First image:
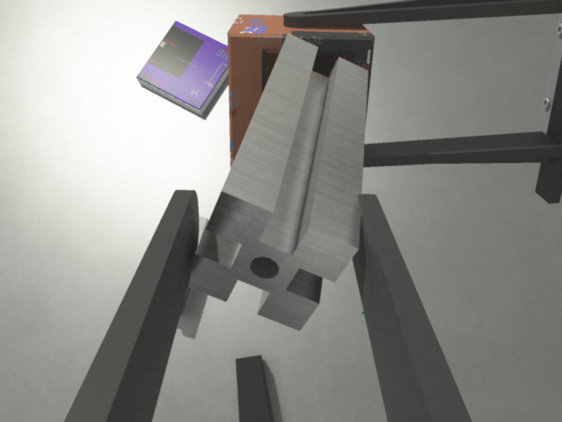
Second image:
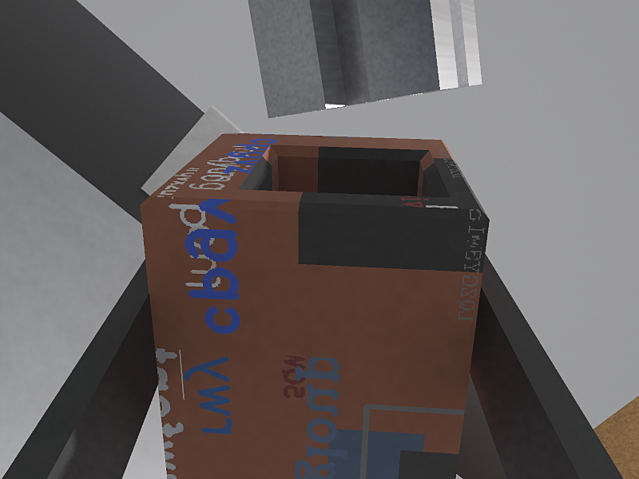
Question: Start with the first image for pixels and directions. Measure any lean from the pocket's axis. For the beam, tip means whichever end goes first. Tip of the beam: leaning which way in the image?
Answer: Right
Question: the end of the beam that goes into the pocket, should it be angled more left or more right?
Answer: left
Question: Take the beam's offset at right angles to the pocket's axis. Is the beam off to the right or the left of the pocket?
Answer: It's off to the right.
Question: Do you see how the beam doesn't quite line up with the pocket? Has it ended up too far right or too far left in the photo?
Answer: It's ended up too far right.
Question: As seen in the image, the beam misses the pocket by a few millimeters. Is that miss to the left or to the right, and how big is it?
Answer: To the right, 0.6 mm
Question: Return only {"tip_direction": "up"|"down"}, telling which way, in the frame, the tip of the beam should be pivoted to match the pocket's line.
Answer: {"tip_direction": "down"}
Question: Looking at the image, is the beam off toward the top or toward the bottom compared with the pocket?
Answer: It's off toward the top of the image.
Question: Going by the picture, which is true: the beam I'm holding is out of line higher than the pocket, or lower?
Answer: higher
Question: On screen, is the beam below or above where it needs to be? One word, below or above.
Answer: above
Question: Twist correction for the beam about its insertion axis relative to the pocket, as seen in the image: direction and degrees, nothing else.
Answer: counterclockwise 22°
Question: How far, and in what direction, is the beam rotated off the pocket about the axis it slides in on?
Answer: 22 degrees clockwise
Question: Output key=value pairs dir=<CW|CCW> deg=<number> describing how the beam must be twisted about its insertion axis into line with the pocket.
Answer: dir=CCW deg=22
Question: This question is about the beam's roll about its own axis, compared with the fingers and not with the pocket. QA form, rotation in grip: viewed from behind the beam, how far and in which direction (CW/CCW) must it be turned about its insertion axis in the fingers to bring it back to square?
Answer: 21° CCW
